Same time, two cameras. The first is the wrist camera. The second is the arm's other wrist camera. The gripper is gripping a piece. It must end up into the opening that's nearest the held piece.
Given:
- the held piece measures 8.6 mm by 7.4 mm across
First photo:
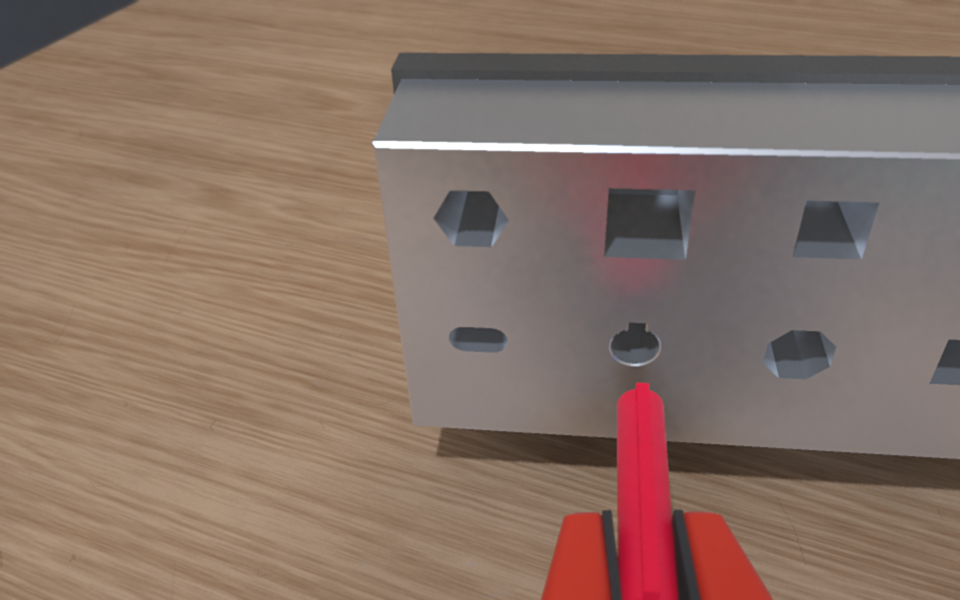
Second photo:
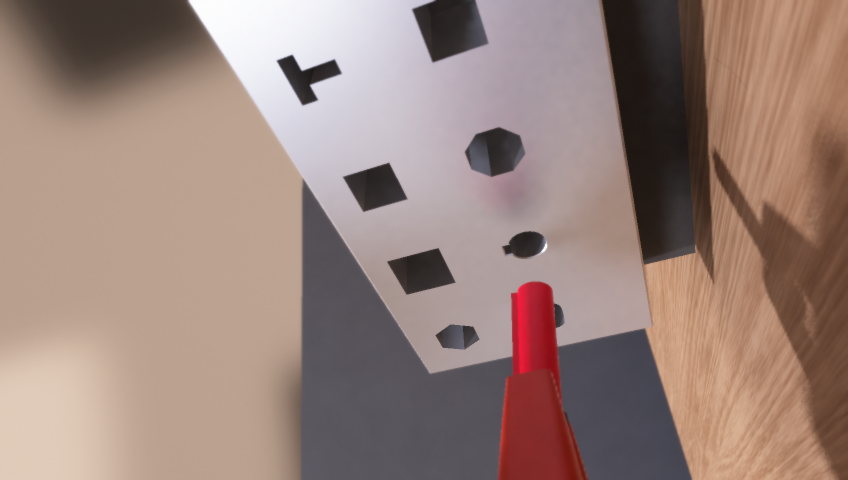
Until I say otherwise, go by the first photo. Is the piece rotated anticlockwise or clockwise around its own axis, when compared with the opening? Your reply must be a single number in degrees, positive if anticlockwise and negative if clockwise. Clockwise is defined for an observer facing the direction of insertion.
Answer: 0
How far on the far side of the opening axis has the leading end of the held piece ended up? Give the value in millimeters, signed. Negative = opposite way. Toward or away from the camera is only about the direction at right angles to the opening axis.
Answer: -0.1
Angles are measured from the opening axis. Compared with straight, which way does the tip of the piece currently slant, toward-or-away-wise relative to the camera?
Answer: Away from the camera
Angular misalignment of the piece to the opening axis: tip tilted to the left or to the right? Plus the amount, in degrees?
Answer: 0°
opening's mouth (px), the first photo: [635, 347]
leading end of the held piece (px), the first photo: [640, 406]
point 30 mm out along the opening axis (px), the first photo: [640, 484]
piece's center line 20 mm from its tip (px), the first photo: [643, 499]
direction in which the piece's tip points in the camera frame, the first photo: [0.13, -0.55, 0.82]
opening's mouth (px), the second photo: [527, 245]
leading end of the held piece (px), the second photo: [534, 292]
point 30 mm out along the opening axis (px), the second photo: [547, 355]
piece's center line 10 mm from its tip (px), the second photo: [537, 331]
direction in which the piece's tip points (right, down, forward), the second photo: [0.08, -0.73, 0.68]
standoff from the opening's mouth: 14.4 mm
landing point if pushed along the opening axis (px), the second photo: [526, 244]
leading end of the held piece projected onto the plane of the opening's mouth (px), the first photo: [637, 346]
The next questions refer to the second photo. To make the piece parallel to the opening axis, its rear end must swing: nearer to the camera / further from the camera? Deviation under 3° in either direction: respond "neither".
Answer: neither
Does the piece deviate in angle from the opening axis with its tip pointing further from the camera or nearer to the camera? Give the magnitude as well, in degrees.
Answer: 1° nearer
